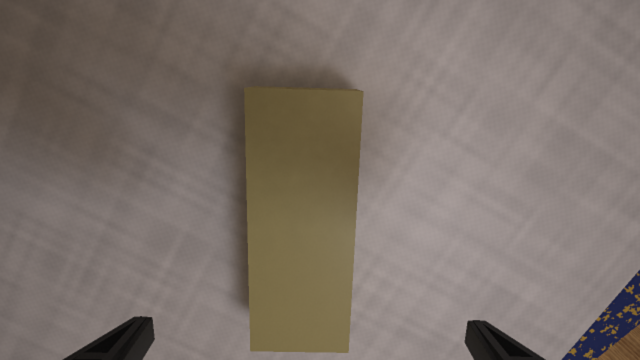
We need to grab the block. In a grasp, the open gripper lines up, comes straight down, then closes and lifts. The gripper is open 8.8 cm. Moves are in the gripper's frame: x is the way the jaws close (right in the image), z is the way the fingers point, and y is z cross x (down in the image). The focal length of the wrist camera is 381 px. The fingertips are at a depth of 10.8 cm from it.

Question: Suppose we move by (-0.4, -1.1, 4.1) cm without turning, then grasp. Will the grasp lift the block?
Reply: No

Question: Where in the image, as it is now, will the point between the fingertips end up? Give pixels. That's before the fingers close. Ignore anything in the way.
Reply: (303, 233)

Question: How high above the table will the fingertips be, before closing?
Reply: 2.6 cm

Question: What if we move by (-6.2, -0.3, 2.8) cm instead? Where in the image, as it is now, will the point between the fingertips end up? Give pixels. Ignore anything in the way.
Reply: (134, 266)

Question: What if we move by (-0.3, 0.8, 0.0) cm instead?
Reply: (299, 352)

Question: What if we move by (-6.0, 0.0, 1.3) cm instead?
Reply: (118, 301)
